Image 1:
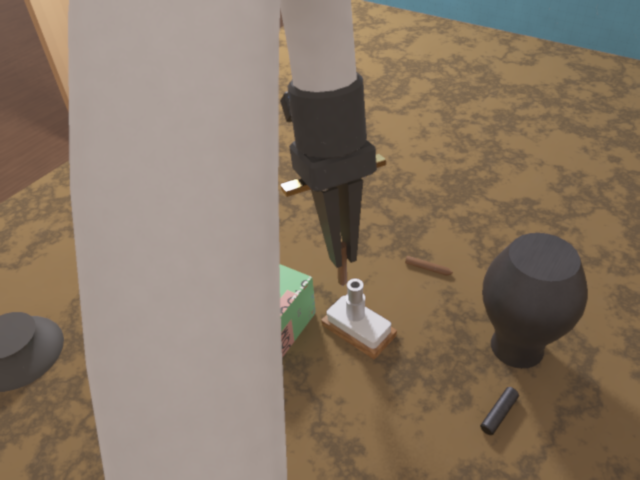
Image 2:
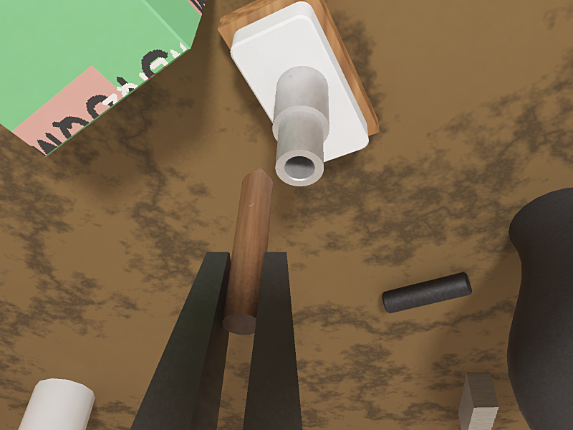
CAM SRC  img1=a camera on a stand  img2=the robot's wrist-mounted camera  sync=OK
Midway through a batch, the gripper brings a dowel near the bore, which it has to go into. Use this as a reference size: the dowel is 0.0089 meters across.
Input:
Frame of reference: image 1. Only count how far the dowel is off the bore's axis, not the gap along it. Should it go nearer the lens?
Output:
No

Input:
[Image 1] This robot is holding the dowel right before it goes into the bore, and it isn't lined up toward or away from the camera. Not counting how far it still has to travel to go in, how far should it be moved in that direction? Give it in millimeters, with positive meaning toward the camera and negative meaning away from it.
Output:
-3.4 mm
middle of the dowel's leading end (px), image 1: (342, 285)
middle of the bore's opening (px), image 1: (355, 284)
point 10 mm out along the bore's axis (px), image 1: (355, 277)
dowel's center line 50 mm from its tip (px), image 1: (341, 246)
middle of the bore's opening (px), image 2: (299, 168)
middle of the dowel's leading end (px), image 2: (259, 171)
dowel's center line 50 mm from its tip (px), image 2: (242, 317)
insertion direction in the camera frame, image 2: [0.04, -0.72, 0.69]
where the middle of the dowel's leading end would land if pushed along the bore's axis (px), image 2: (259, 163)
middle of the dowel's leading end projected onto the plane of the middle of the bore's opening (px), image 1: (342, 287)

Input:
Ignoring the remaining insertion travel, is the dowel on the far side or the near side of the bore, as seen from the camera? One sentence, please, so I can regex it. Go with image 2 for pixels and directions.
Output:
It is on the near side.

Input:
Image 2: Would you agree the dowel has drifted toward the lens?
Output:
Yes
